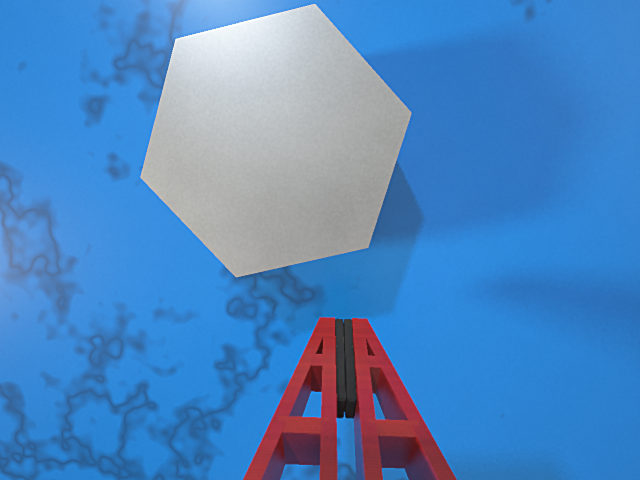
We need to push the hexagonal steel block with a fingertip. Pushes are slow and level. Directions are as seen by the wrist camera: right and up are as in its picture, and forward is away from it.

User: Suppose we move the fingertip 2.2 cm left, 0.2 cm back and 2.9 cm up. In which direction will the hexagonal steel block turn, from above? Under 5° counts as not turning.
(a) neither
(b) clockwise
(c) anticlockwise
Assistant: b

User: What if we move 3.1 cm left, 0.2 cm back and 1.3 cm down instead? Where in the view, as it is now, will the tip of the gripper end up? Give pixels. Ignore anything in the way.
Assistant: (234, 376)

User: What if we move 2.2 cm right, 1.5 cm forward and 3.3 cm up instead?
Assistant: (404, 218)
